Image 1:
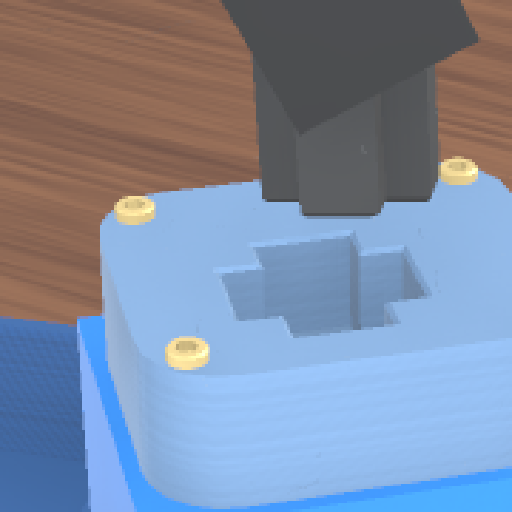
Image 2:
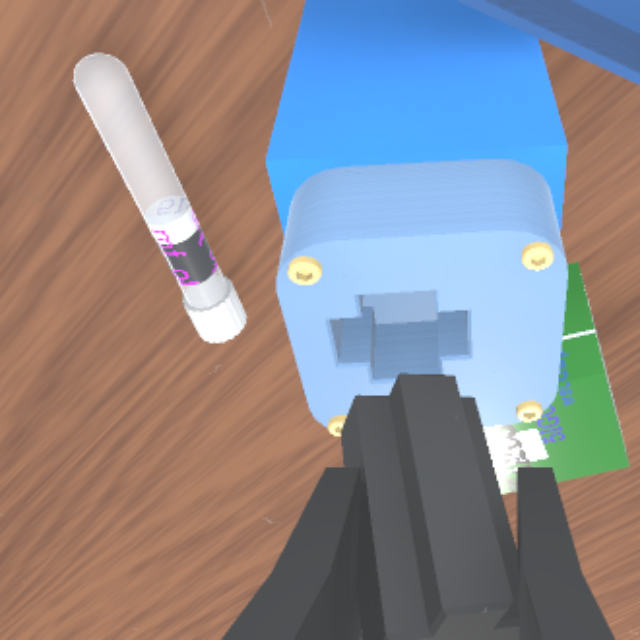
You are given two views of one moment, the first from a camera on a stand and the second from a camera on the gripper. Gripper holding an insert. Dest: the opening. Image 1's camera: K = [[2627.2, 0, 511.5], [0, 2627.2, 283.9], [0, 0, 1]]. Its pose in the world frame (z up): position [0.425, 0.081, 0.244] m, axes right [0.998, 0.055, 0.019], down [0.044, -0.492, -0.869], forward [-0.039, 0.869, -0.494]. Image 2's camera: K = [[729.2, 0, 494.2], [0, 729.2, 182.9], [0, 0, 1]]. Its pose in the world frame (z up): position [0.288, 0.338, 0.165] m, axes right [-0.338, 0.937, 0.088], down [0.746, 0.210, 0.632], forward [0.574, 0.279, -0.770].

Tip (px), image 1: [352, 191]
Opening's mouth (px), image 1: [322, 282]
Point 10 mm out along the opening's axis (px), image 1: [321, 211]
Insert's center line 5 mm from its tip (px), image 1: [350, 152]
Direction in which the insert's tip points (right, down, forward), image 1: [0.03, 0.94, 0.35]
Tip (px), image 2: [407, 411]
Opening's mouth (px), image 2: [401, 340]
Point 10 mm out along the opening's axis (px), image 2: [401, 387]
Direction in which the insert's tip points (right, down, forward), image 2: [-0.25, -0.61, 0.75]
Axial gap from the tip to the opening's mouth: 11.9 mm
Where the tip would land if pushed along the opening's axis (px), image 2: [408, 354]
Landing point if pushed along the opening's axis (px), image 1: [353, 274]
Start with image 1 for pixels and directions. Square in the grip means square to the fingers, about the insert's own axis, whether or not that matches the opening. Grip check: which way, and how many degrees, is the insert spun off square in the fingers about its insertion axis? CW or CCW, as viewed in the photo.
CW 21.2°
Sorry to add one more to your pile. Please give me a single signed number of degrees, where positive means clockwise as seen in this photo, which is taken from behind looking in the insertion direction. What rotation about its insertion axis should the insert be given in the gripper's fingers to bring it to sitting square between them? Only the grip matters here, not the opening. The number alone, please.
-21.2
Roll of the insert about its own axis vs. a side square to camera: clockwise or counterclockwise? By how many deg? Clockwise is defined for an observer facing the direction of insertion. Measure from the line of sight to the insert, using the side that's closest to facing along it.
Clockwise, 8.9°
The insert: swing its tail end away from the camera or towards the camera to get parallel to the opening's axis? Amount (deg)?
Towards, 9.2°
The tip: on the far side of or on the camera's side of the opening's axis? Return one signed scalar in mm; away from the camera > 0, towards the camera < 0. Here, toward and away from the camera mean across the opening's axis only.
+1.7
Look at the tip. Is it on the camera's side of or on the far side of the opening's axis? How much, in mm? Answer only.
Far side, 1.7 mm
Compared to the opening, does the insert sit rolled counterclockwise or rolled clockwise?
Clockwise
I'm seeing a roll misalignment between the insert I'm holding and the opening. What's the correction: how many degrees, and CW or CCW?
21.2° CCW
